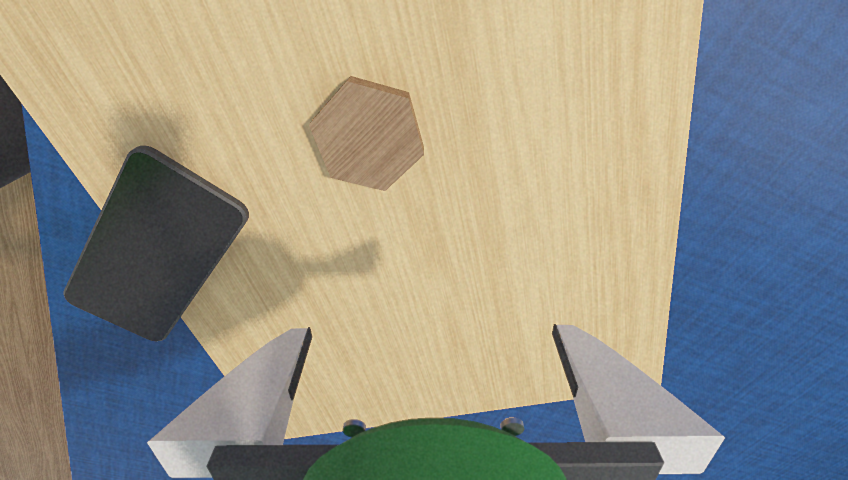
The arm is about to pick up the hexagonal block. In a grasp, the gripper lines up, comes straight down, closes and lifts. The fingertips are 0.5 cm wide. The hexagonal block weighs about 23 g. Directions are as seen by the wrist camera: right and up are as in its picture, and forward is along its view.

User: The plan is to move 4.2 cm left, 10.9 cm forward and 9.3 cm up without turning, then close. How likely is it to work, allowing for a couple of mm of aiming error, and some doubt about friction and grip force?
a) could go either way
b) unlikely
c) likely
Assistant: c
